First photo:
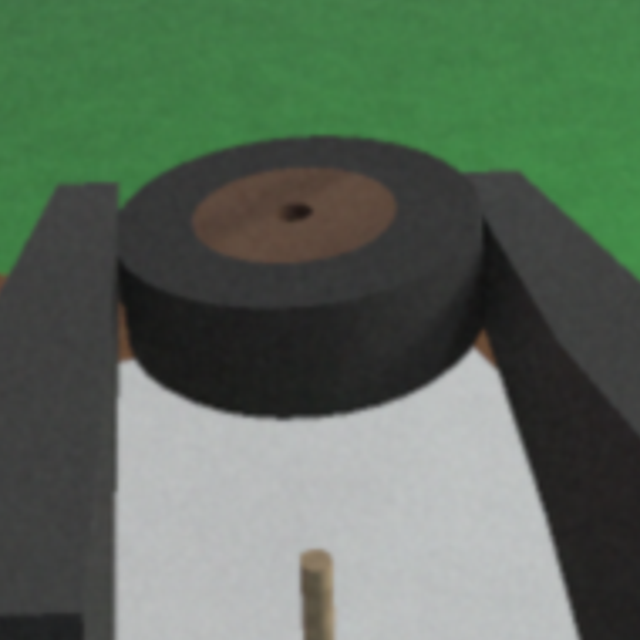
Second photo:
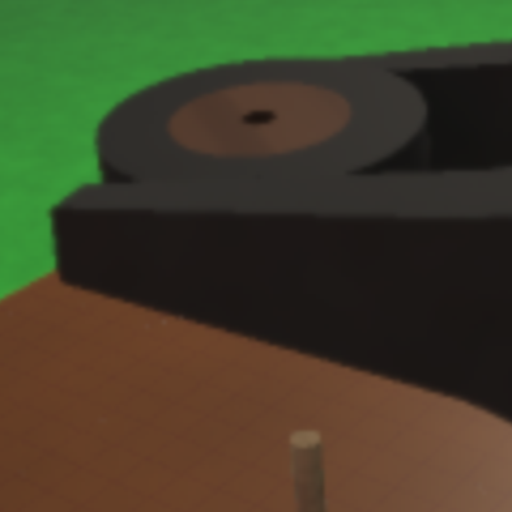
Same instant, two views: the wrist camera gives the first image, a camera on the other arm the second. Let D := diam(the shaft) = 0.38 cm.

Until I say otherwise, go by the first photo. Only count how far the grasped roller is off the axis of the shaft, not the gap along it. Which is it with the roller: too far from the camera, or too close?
Too far from the camera, 2.4 mm.
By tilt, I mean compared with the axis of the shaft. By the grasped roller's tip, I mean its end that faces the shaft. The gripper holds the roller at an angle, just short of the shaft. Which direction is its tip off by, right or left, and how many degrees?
Right, 3 degrees
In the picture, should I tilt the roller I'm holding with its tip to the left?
Yes
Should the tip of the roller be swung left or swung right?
It should be swung left.
